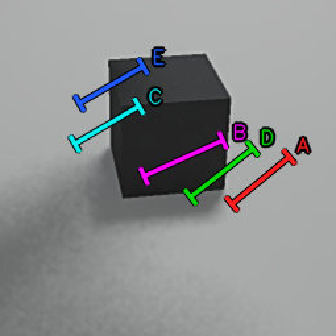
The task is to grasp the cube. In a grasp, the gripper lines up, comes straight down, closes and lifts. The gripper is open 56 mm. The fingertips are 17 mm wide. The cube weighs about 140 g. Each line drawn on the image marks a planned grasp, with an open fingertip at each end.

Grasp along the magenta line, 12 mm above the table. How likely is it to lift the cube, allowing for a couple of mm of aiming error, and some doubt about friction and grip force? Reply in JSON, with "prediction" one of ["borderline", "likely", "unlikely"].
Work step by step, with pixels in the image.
Open fingertips: (144, 176) and (222, 140)
Way in: a finger hits the cube at (146, 104).
Answer: {"prediction": "unlikely"}
